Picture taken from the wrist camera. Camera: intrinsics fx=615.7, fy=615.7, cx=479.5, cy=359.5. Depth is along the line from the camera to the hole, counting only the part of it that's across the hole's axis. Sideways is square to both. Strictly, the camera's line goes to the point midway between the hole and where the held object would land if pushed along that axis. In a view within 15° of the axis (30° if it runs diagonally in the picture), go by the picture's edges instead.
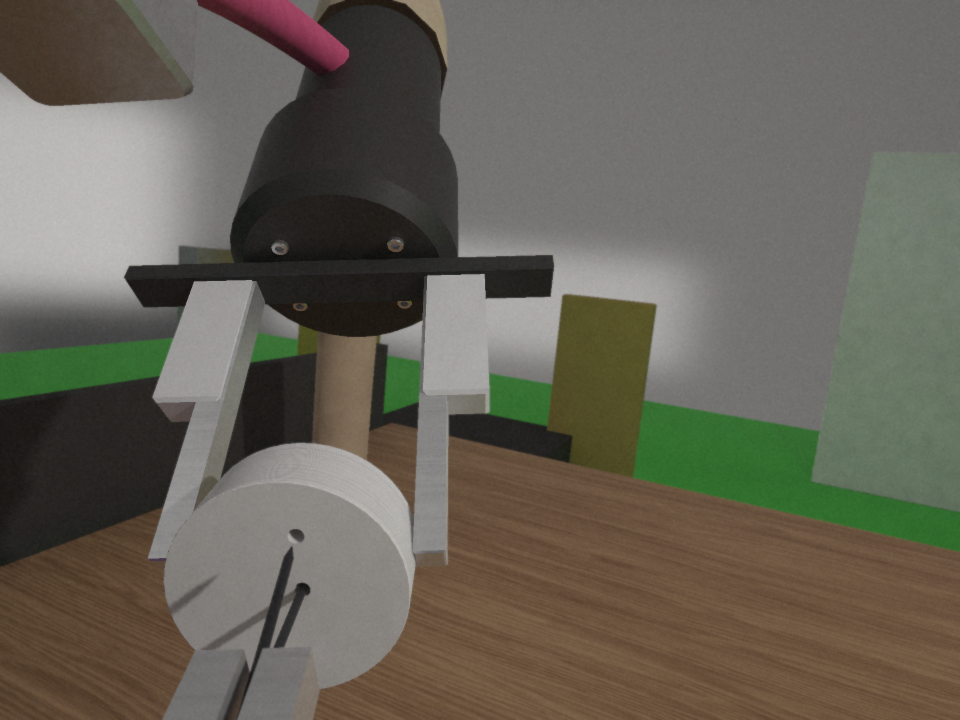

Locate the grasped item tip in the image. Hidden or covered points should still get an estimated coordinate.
[291, 546]
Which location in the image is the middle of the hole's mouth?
[296, 536]
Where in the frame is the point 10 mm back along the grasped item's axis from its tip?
[279, 590]
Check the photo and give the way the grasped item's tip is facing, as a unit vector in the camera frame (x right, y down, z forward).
[-0.06, -0.48, 0.87]
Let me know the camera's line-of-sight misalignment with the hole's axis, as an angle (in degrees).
35
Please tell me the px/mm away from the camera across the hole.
4.4
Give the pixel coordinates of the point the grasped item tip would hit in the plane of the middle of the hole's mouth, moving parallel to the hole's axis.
[305, 519]
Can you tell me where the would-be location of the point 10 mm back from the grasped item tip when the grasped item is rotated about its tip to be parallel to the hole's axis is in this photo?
[275, 580]
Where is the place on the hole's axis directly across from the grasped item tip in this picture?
[281, 564]
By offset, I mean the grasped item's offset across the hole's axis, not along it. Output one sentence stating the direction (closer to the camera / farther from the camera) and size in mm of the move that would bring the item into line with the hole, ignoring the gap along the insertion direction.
Move it 4.4 mm farther from the camera.
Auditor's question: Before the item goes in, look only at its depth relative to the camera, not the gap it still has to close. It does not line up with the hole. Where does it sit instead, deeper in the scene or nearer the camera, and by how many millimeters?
Nearer the camera, 4.4 mm
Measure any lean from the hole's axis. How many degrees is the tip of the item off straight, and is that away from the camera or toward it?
10°, toward the camera
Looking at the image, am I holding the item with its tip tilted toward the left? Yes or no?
Yes
